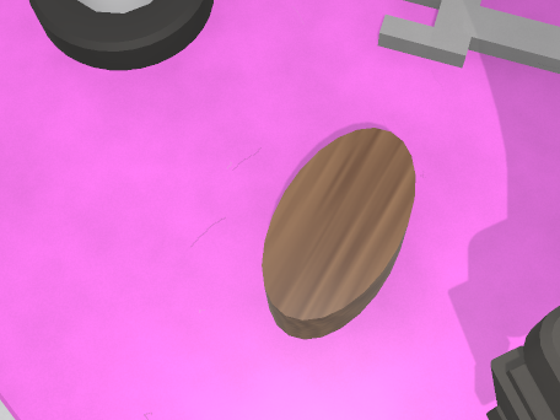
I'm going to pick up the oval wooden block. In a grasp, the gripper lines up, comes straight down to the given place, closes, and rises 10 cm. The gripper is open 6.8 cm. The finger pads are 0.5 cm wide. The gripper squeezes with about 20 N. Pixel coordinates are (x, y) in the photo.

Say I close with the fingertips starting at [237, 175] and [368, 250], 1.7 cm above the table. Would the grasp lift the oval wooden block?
No.
